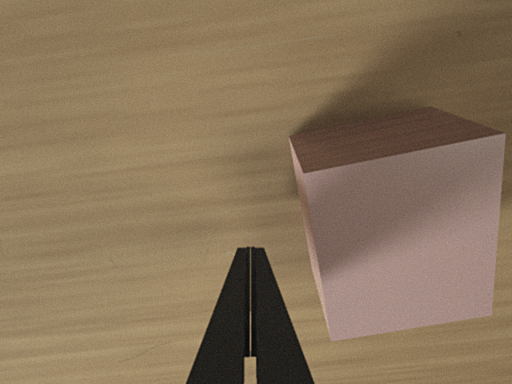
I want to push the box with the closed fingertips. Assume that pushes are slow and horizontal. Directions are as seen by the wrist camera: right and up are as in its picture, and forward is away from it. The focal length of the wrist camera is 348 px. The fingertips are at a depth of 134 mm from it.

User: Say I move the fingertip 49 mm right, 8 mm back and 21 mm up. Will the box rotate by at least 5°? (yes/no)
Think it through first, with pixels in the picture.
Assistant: The push goes from [250, 258] to [384, 204].
In the picture, it goes mostly right.
The center of mass is at [383, 219]. Projected to the push's height, it's at [387, 225].
The push's line passes above the center of mass.
Pushing right, above the center of mass, turns it clockwise.
Answer: yes

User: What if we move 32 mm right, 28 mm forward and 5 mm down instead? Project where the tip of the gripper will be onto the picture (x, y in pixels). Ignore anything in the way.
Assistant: [321, 257]

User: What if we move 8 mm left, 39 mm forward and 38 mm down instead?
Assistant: [235, 320]

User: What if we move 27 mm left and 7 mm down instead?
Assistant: [182, 275]

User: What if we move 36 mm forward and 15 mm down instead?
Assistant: [251, 275]

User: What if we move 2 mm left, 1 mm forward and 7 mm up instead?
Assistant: [246, 240]

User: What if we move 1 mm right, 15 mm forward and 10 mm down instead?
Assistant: [253, 275]
